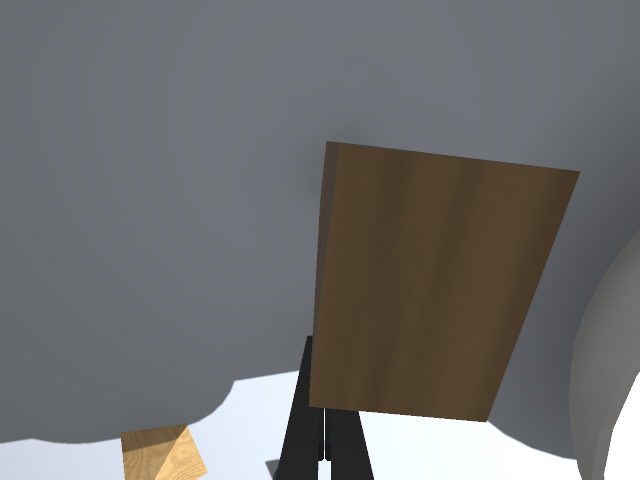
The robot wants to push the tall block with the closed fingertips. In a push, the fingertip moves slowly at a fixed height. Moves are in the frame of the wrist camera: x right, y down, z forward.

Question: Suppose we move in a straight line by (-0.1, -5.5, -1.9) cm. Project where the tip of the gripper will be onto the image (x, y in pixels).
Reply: (323, 197)

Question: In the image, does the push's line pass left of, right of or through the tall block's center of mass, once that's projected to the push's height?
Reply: Left of it

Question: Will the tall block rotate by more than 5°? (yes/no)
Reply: yes

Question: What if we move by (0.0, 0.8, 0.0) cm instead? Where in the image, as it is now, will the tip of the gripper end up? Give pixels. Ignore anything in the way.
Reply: (324, 362)
